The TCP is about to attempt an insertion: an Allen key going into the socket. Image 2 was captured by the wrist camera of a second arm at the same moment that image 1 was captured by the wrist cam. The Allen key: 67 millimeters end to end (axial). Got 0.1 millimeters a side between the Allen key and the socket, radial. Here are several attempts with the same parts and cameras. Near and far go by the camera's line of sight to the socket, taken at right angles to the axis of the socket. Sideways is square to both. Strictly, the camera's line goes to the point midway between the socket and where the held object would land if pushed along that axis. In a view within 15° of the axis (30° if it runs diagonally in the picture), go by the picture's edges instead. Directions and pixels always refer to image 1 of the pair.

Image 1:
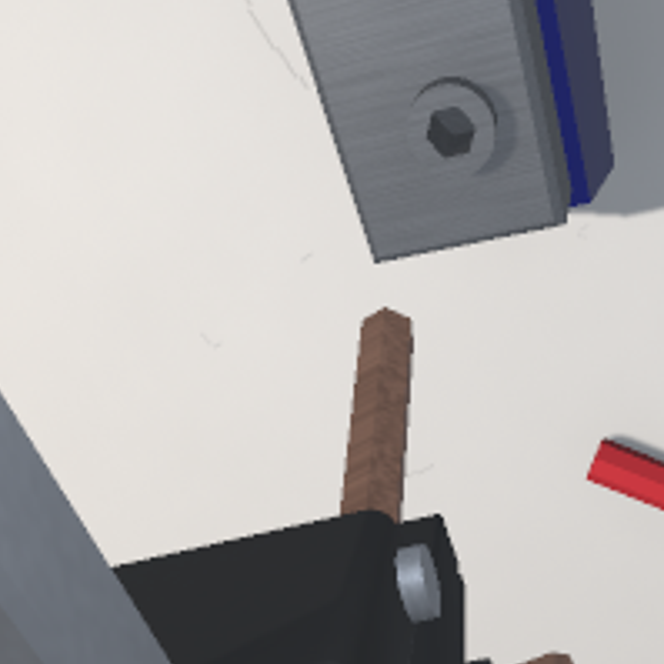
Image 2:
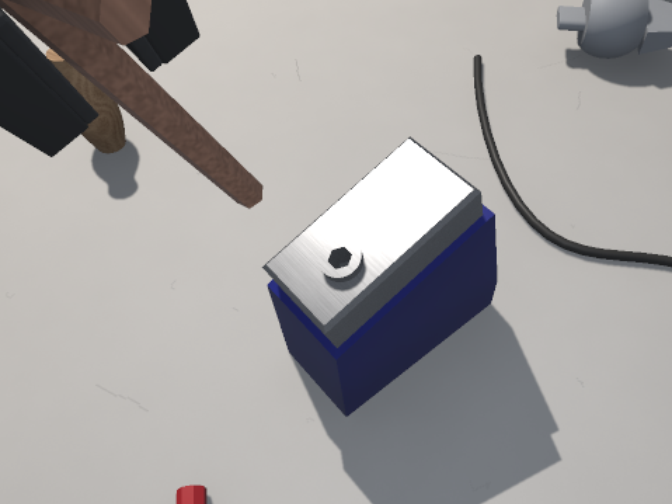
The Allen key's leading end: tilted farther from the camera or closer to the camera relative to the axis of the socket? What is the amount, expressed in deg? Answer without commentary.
closer, 4°

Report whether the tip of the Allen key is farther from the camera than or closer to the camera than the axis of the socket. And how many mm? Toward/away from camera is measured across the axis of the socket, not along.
farther, 10.3 mm
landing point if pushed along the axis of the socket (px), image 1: (433, 204)

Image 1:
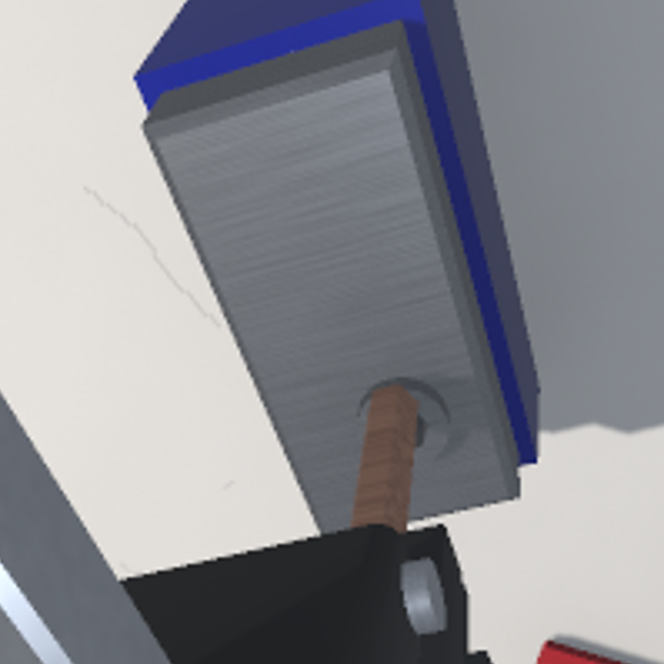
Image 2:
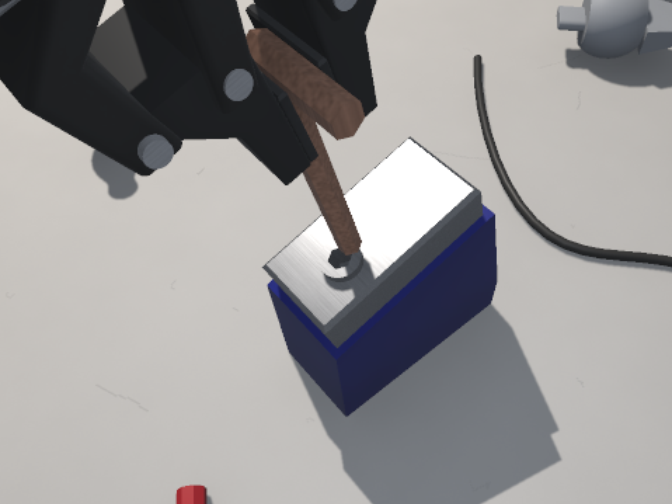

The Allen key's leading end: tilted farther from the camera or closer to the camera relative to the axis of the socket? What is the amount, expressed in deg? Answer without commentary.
farther, 2°

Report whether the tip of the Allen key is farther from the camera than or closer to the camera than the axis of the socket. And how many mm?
closer, 4.1 mm
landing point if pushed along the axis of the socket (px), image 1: (393, 401)

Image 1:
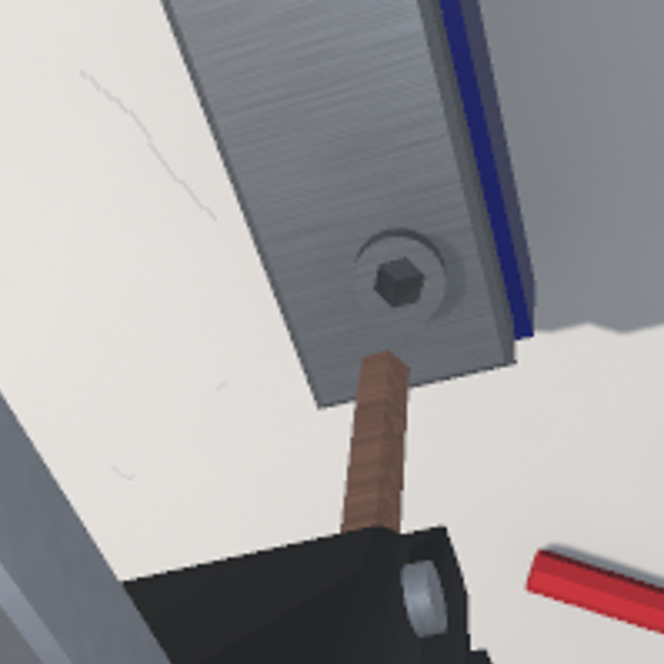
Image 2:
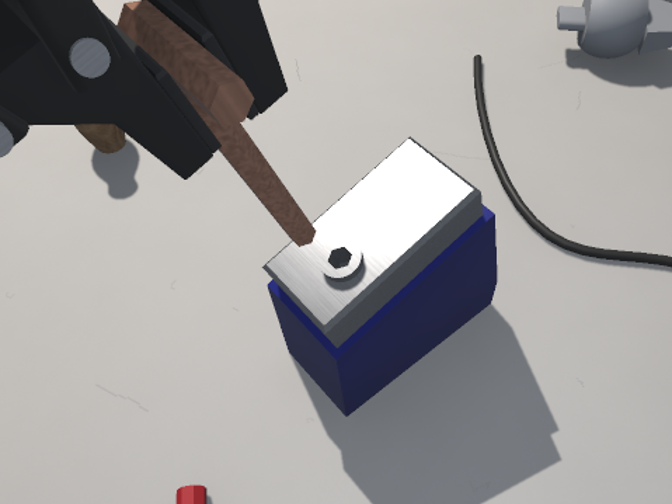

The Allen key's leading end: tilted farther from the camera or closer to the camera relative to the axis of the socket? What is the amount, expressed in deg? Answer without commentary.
closer, 2°

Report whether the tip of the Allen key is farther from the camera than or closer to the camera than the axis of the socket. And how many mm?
farther, 5.2 mm
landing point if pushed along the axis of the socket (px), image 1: (389, 318)

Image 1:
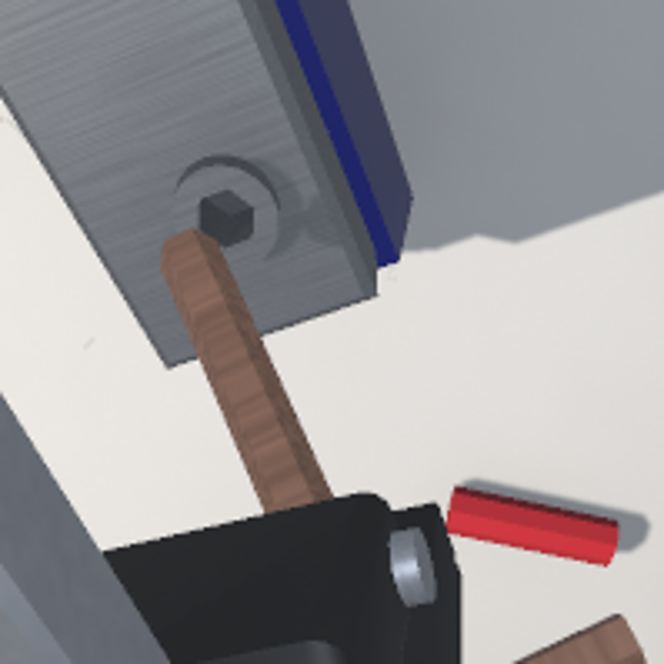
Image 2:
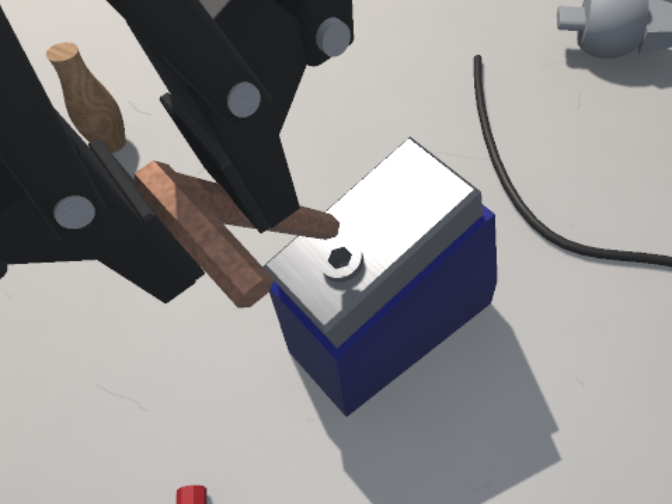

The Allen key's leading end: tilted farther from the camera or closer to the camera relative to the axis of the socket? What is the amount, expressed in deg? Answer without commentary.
closer, 11°

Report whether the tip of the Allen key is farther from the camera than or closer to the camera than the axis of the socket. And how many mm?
closer, 0.3 mm
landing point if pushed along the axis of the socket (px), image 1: (195, 207)
